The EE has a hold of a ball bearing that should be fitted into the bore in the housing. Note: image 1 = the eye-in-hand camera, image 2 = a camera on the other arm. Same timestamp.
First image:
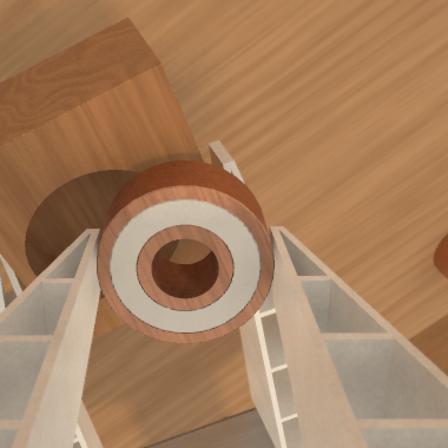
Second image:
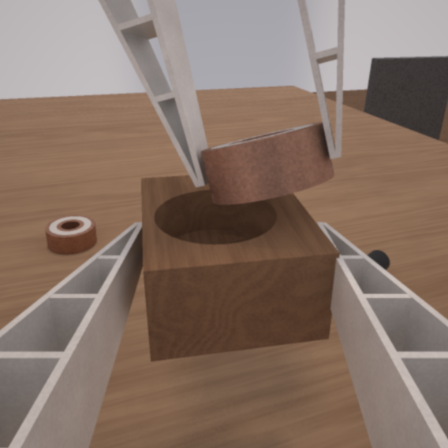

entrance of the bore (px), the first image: (105, 238)
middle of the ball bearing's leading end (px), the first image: (184, 237)
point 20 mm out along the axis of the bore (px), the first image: (123, 291)
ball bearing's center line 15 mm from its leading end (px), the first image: (185, 266)
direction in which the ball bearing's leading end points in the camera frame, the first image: [0.03, -0.40, 0.92]
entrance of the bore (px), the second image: (215, 213)
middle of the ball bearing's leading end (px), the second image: (272, 187)
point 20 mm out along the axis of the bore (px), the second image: (215, 154)
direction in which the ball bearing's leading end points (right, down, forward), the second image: [0.23, 0.96, 0.16]
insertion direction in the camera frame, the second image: [-0.01, 0.91, 0.42]
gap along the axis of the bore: 9.3 mm
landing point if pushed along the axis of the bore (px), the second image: (271, 214)
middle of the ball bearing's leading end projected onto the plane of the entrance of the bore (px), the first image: (173, 215)

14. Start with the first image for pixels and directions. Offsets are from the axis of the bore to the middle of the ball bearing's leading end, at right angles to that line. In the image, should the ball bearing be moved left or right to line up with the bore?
Left

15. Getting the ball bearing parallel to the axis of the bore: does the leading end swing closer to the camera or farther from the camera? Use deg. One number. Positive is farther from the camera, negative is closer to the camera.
-17

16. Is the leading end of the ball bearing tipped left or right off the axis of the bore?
right

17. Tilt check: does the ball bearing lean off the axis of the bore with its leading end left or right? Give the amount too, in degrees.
right, 12 deg
